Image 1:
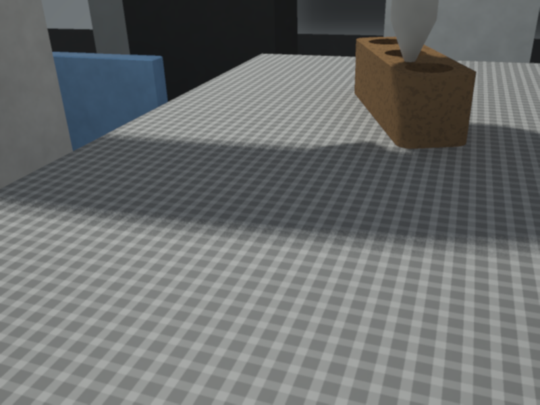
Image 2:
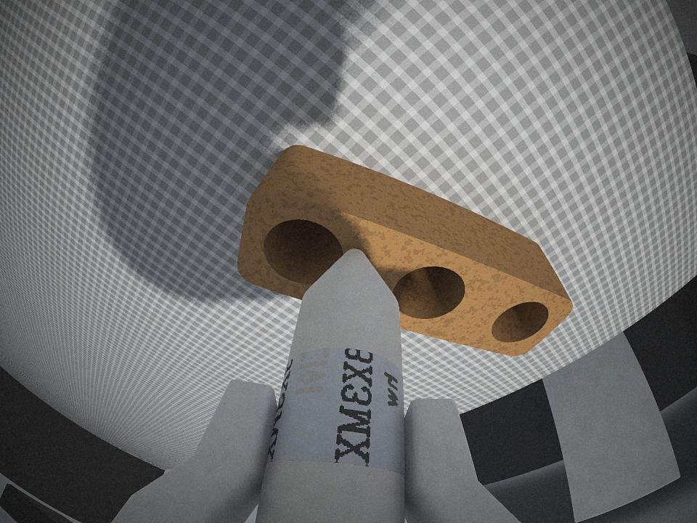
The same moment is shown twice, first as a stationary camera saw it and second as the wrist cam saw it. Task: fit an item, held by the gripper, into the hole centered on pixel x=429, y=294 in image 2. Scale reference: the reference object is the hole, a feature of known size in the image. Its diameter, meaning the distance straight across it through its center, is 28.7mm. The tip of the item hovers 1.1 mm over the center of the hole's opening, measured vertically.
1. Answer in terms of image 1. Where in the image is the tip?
[409, 60]

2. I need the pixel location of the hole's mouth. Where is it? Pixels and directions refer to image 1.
[405, 52]

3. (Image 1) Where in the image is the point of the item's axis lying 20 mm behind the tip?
[412, 28]

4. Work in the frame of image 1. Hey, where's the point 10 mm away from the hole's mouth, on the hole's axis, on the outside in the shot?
[406, 38]

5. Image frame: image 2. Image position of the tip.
[354, 256]

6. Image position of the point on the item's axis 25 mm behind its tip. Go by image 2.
[349, 311]

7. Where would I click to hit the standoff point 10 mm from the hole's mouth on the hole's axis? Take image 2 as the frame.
[432, 314]

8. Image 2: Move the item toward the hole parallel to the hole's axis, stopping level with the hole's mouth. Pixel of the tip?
[354, 254]

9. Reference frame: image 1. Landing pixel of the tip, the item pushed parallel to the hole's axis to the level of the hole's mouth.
[409, 62]

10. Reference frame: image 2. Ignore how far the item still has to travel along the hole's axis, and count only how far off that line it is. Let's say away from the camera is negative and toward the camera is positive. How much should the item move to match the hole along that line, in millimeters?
-22 mm

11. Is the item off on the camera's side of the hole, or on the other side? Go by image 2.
the camera's side

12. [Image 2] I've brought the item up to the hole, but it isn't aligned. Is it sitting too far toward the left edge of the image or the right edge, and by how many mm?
The left edge, 26 mm

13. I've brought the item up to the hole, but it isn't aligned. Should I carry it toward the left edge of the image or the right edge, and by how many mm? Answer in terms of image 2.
The right edge, 26 mm

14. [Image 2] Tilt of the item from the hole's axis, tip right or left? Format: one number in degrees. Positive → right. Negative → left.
0

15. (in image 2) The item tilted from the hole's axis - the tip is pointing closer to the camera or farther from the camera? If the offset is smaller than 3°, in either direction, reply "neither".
neither
